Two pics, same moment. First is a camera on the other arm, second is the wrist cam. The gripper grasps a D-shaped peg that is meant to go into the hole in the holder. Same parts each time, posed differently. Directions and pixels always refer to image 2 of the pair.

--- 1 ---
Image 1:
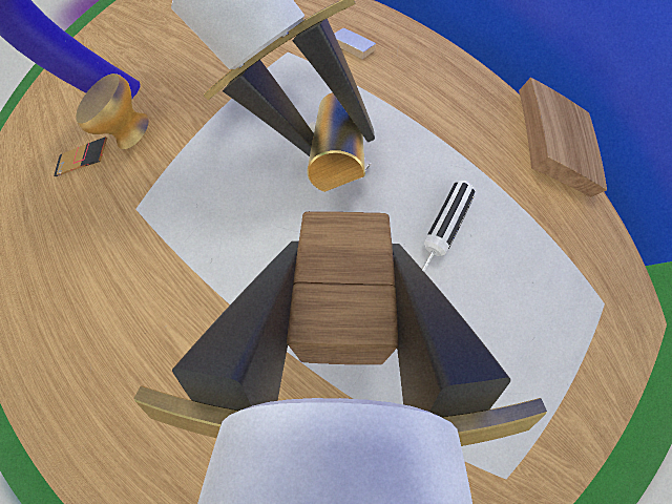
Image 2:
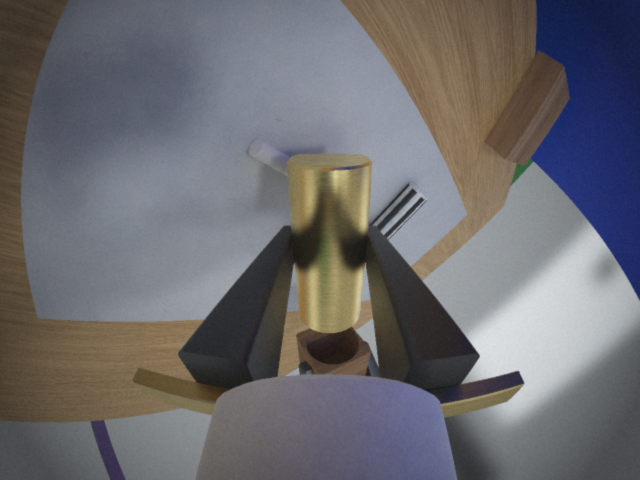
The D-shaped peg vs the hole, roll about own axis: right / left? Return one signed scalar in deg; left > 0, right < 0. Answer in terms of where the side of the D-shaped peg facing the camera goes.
30
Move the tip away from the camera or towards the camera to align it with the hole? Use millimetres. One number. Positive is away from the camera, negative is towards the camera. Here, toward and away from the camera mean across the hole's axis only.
9.3
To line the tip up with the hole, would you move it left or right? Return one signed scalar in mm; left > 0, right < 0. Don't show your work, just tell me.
-2.6
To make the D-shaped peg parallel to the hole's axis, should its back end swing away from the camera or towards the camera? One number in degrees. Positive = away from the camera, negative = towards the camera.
0
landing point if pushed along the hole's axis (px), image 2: x=329, y=352
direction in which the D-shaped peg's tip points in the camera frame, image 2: [0.02, 0.87, 0.50]

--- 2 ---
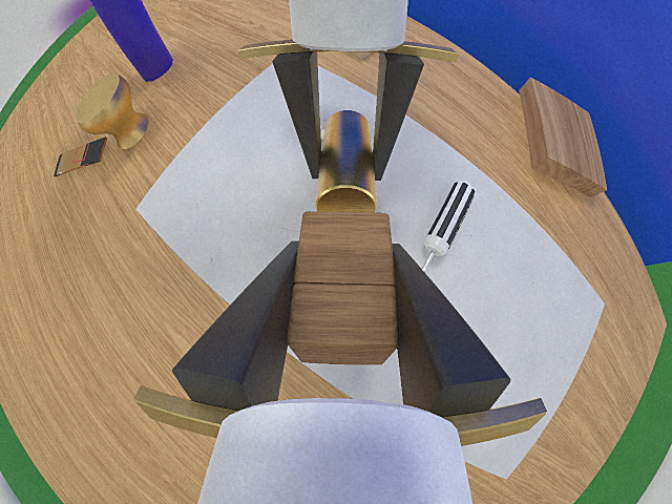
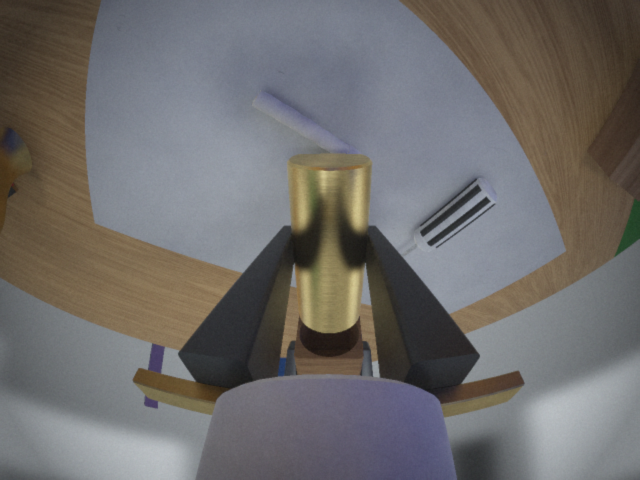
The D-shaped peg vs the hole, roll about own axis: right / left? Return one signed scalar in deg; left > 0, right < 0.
0
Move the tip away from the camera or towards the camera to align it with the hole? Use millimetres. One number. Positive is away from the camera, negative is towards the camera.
0.0
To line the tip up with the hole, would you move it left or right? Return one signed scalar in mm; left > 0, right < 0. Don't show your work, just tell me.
0.0
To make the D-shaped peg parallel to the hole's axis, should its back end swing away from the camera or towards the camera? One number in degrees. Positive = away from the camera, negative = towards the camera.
0
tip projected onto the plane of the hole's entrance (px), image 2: x=329, y=332
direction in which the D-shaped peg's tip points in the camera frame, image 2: [0.02, 0.87, 0.50]

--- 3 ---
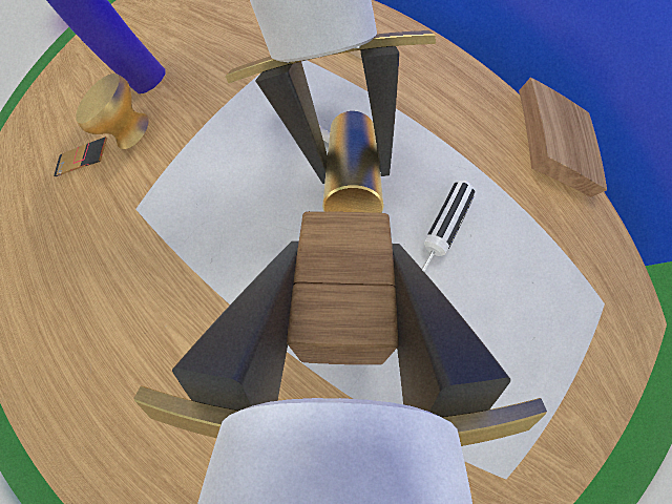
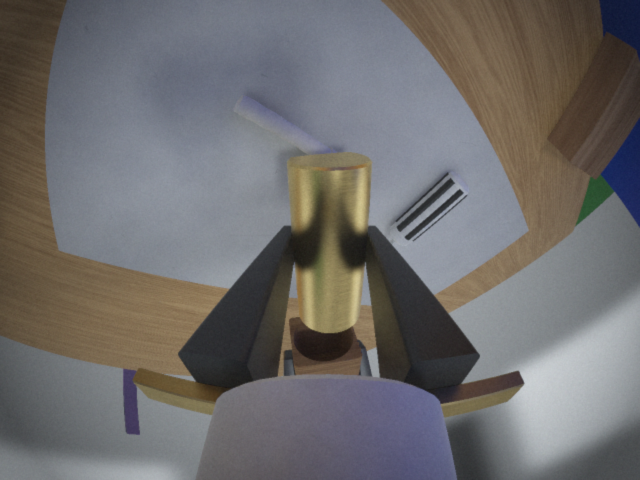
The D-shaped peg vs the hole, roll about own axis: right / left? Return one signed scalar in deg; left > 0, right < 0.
-13
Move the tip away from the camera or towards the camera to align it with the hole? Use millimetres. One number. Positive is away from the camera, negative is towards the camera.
-2.3
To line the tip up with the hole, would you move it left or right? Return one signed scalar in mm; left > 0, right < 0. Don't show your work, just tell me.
4.0
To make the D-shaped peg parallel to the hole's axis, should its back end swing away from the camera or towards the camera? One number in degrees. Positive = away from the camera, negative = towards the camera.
0
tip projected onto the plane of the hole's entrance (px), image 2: x=329, y=334
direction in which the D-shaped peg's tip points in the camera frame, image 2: [0.02, 0.87, 0.50]

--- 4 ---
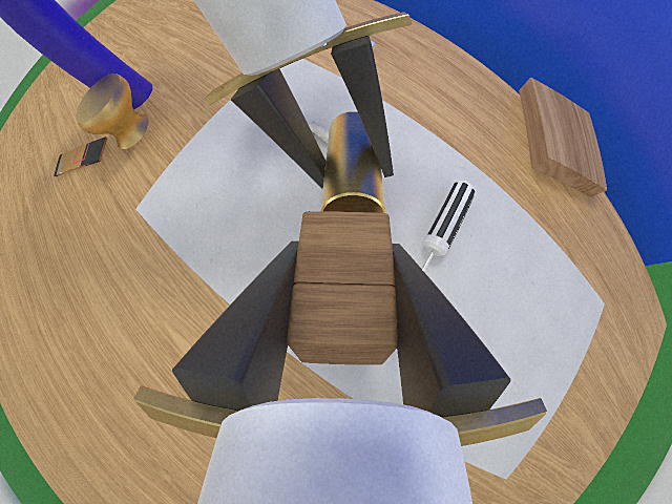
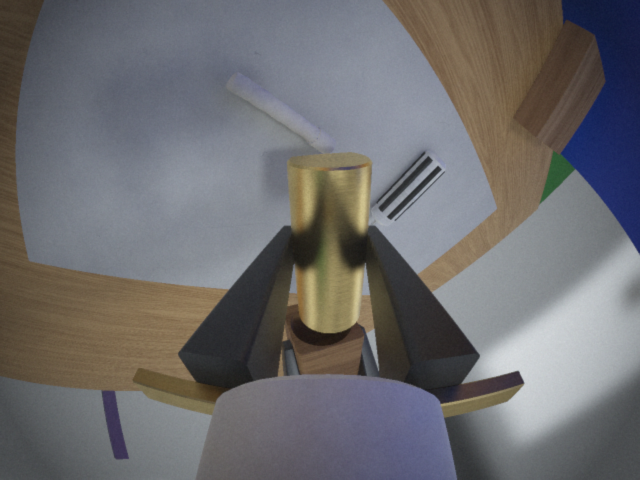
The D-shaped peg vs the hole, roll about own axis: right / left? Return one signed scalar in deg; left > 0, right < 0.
1
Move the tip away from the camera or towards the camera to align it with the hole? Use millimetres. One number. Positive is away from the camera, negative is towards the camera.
1.9
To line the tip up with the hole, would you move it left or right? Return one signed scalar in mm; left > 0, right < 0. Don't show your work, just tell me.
5.1
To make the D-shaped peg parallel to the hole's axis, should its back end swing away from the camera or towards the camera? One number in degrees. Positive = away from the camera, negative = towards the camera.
0
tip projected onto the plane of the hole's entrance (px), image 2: x=329, y=323
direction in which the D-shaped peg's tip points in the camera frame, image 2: [0.02, 0.87, 0.50]

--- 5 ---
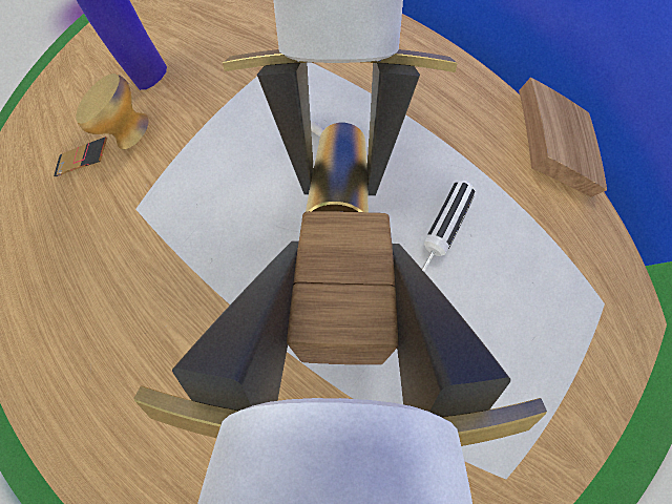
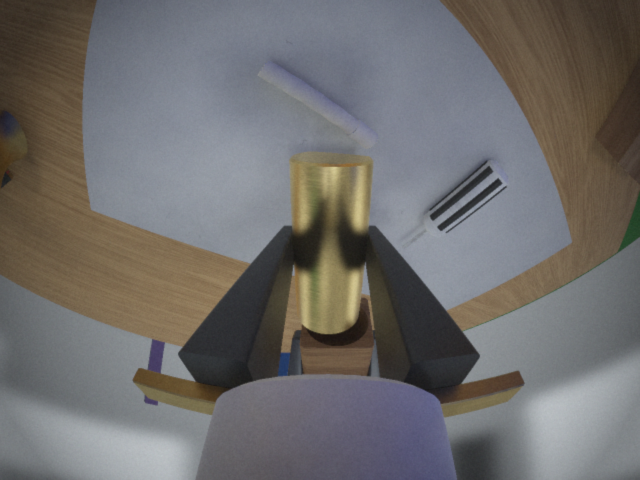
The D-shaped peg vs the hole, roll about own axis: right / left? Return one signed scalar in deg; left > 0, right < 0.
22
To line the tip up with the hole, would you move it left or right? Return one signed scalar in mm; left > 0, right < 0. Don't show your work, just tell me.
-5.6
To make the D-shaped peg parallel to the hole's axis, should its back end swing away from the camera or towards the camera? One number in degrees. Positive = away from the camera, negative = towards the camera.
-3
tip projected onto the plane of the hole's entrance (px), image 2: x=327, y=320
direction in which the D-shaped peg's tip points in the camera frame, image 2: [0.00, 0.88, 0.47]

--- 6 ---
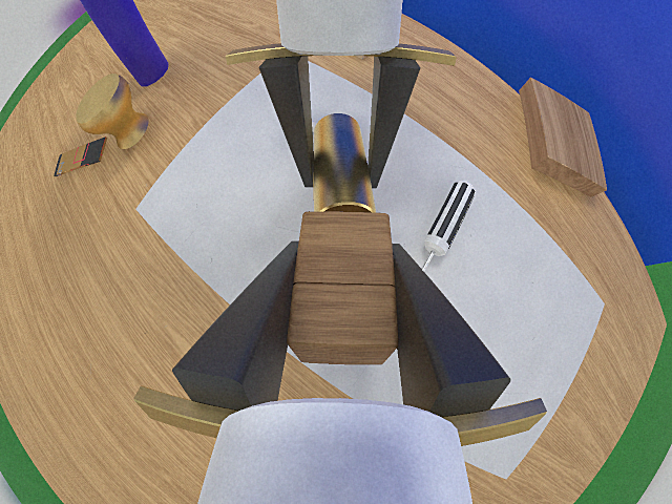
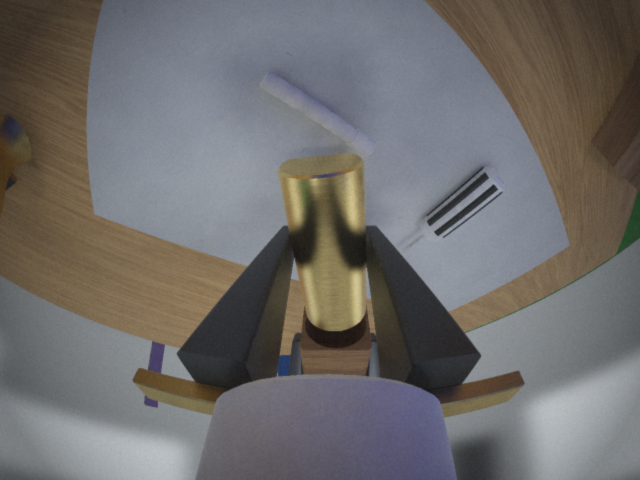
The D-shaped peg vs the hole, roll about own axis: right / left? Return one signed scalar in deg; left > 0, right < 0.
0
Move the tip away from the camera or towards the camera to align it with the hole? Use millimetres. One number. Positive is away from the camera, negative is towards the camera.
-2.5
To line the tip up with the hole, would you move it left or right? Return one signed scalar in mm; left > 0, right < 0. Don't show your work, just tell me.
-0.2
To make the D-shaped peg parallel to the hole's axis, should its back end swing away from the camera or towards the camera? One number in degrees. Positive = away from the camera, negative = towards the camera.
4
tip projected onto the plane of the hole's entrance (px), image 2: x=335, y=320
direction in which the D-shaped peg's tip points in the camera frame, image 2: [0.11, 0.83, 0.55]
